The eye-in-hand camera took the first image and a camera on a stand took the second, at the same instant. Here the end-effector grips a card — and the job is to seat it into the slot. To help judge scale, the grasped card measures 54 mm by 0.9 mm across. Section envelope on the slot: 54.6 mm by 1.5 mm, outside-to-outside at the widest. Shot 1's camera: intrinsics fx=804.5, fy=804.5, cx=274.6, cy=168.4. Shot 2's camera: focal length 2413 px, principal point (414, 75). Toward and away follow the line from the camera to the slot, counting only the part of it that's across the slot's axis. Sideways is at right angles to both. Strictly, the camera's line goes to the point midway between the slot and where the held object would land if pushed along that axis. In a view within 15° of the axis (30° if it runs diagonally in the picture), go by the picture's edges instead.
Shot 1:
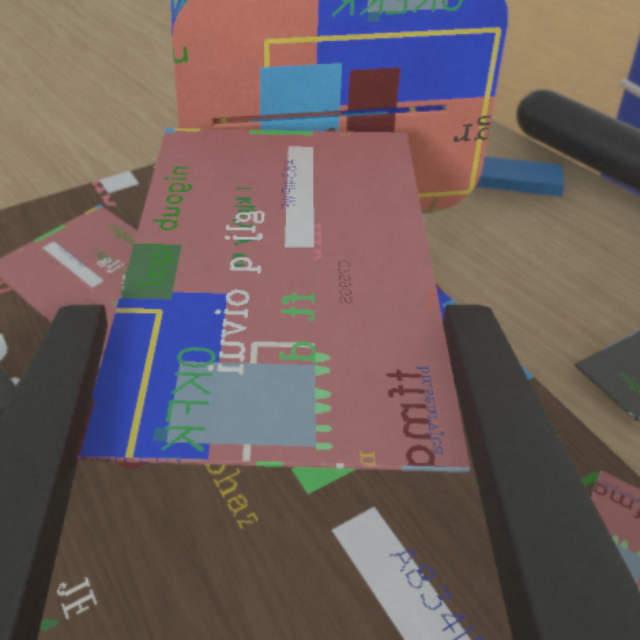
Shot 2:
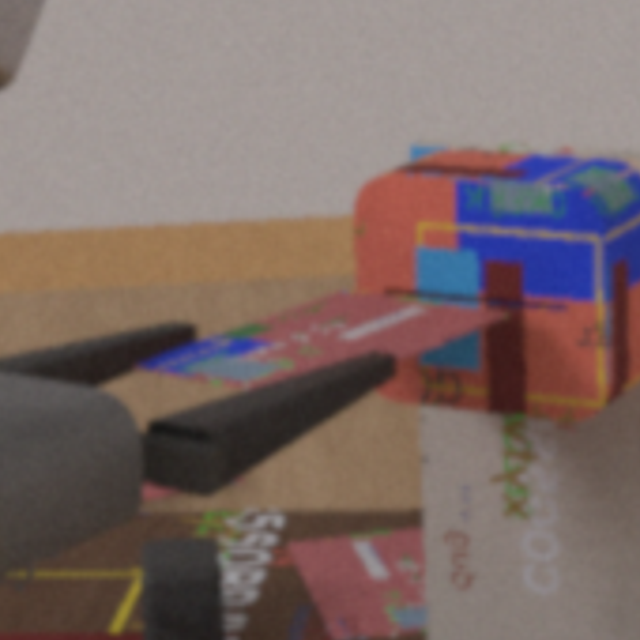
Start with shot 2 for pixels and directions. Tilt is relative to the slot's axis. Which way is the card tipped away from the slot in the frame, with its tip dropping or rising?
dropping
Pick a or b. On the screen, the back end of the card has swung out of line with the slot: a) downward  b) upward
b
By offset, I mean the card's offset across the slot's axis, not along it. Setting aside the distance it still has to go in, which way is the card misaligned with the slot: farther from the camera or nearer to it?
Farther
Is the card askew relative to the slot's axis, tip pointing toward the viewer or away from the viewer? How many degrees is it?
toward, 7 degrees
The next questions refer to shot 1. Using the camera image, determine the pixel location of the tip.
(285, 131)
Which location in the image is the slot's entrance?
(332, 115)
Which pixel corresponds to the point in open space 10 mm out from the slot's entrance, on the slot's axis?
(339, 138)
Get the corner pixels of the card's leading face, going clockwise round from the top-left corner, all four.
(172, 127), (400, 132), (399, 135), (172, 131)
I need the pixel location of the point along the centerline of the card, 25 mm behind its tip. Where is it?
(282, 198)
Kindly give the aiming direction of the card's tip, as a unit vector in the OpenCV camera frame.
[0.03, -0.57, 0.82]
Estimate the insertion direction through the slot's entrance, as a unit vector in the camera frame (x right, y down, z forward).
[-0.12, -0.57, 0.82]
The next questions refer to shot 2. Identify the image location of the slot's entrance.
(472, 300)
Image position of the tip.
(425, 302)
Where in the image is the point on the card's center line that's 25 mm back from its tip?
(369, 323)
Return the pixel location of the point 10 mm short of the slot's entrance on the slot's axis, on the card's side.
(456, 309)
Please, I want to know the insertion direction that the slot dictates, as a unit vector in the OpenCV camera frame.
[0.45, -0.16, 0.88]
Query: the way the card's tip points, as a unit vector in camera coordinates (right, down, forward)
[0.58, -0.15, 0.80]
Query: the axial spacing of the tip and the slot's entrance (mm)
5 mm
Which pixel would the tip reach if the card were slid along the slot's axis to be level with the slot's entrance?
(434, 297)
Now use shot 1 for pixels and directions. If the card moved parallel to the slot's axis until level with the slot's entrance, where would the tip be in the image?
(282, 119)
